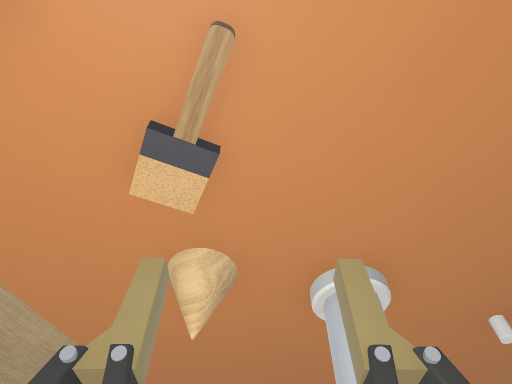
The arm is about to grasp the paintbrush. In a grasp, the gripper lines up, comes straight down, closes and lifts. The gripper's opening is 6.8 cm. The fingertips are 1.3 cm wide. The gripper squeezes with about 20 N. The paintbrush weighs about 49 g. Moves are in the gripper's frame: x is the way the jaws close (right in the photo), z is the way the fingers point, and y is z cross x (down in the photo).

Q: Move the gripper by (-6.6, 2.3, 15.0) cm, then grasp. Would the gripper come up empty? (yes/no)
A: no
